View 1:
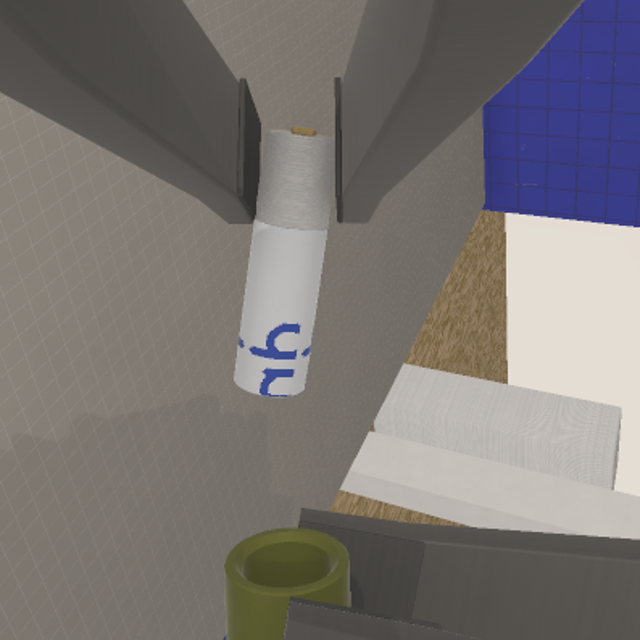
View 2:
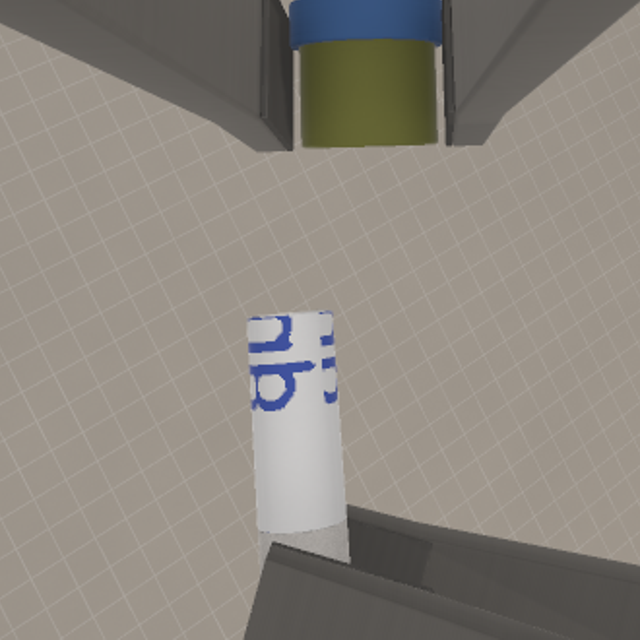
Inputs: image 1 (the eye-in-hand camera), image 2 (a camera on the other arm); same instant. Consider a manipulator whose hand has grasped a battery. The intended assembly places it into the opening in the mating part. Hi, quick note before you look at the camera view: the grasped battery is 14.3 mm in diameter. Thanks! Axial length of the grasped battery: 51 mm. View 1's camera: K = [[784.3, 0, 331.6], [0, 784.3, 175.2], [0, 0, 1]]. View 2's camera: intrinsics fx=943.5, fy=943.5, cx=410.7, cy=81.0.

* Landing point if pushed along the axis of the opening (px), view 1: [272, 519]
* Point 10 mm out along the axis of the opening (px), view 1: [285, 503]
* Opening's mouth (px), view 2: [369, 146]
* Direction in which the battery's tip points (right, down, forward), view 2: [-0.09, -0.97, 0.22]
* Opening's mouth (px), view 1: [287, 557]
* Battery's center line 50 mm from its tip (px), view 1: [303, 134]
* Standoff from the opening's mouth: 27.5 mm
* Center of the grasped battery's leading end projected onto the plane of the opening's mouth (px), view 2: [286, 148]
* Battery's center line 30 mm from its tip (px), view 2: [301, 502]

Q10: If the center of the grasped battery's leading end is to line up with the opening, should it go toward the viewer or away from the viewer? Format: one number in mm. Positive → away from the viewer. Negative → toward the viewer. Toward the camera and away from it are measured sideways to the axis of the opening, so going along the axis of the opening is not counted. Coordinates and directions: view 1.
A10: -14.9

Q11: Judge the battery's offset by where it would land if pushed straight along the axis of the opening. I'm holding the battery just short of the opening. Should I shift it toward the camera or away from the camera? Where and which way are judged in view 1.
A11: I should shift it toward the camera.
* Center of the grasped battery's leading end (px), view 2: [289, 312]

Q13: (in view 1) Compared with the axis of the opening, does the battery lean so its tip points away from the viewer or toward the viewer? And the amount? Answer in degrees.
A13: Away, 5°

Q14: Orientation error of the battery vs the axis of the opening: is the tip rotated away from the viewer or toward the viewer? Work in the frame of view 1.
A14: Away

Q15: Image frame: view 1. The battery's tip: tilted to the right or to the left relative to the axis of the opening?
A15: Left
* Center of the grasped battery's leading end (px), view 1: [269, 383]

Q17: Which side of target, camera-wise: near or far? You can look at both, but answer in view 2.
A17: Far.
